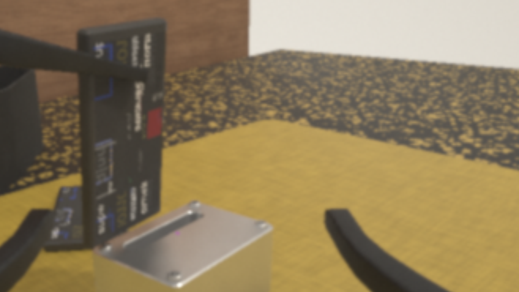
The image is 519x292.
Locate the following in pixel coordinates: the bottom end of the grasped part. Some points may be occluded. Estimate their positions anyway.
(124, 228)
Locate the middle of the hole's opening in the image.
(165, 229)
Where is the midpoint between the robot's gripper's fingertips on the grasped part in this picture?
(132, 72)
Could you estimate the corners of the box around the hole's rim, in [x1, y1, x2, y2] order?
[124, 211, 202, 250]
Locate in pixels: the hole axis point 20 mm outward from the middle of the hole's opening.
(164, 191)
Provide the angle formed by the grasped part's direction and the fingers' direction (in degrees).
73 degrees
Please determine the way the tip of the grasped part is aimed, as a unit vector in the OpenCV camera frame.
[-0.05, 0.90, 0.43]
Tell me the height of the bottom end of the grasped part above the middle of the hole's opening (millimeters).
4 mm
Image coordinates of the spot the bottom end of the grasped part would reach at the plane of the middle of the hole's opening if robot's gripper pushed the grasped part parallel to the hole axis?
(124, 236)
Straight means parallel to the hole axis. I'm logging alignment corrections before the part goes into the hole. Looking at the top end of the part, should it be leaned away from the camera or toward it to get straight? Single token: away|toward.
away
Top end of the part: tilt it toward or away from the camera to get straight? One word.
away
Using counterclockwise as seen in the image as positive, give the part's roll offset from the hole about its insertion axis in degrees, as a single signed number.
4
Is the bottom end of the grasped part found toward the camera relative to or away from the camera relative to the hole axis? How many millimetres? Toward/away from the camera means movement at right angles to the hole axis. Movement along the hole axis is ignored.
Toward, 6 mm
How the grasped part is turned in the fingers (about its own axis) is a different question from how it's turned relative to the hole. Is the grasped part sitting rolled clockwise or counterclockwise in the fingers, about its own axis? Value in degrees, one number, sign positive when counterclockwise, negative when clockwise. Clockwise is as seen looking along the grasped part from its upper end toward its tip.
7
